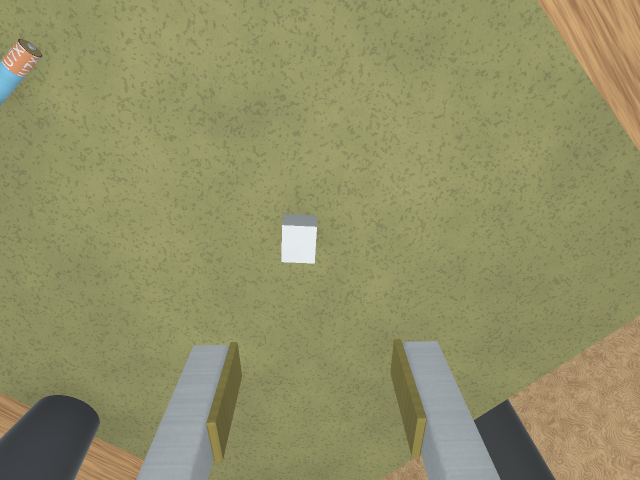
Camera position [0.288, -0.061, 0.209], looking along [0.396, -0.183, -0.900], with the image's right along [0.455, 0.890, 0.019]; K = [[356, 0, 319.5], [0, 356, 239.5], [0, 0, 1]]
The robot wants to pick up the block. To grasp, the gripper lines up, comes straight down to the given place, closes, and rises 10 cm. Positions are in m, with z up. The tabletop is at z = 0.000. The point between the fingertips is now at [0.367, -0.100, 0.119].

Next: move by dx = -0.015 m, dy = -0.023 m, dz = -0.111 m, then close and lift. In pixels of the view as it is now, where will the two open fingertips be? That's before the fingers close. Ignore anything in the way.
[227, 221] and [311, 220]

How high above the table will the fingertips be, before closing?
0.008 m

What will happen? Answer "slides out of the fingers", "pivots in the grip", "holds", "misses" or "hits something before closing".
hits something before closing

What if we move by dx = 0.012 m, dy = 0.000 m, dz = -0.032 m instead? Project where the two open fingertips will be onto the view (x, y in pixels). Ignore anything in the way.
[268, 321] and [386, 319]

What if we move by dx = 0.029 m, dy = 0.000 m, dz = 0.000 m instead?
[283, 411] and [421, 409]

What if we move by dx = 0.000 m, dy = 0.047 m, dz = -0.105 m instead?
[341, 196] and [429, 195]

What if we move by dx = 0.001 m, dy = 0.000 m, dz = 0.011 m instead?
[235, 385] and [399, 382]

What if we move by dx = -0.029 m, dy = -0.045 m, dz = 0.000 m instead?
[75, 349] and [232, 346]

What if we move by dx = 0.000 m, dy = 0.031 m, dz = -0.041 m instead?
[319, 261] and [439, 259]
